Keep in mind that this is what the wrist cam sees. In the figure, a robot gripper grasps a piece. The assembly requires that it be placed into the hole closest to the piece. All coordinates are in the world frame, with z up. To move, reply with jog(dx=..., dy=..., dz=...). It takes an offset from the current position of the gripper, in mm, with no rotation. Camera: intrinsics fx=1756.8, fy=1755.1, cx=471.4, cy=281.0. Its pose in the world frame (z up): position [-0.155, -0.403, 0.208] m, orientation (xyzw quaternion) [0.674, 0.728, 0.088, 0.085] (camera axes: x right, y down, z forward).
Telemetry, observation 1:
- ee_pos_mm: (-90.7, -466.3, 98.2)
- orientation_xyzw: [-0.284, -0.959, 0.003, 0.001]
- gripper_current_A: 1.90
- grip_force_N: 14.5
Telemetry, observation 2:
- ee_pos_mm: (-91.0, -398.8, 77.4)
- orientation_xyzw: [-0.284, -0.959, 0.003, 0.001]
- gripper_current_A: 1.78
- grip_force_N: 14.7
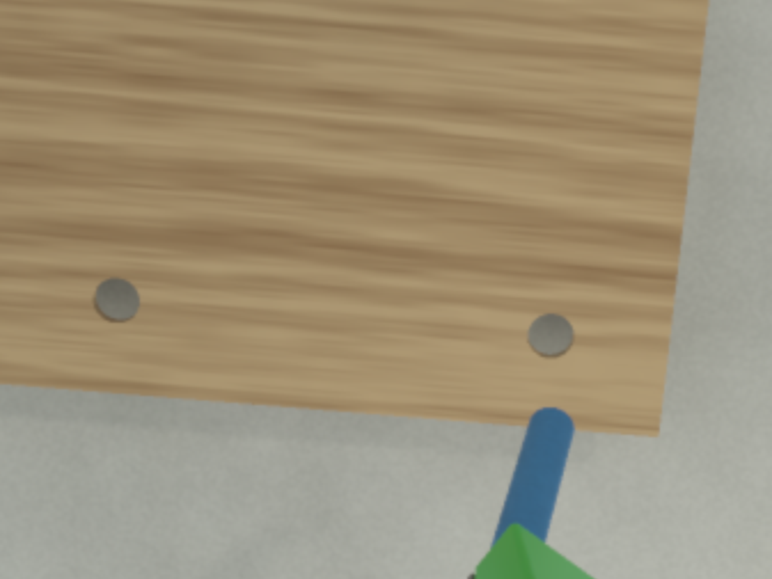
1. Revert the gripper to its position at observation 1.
jog(dx=0.3, dy=-67.5, dz=20.8)

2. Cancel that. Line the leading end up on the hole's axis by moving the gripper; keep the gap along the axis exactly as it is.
jog(dx=0.9, dy=1.4, dz=0.0)

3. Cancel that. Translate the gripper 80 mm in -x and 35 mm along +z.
jog(dx=-80.0, dy=0.0, dz=35.0)
